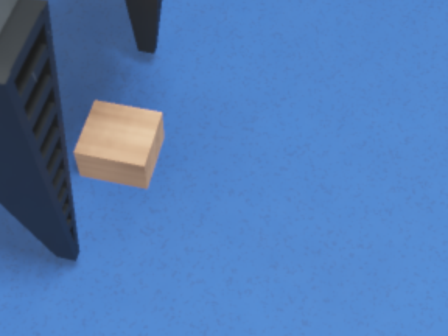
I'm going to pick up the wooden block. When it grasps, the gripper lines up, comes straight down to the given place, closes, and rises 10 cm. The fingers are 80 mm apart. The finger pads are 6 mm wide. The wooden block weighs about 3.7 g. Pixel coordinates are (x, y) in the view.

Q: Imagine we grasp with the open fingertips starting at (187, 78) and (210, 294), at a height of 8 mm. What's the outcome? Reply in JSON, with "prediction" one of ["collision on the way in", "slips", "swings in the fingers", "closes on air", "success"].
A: {"prediction": "closes on air"}
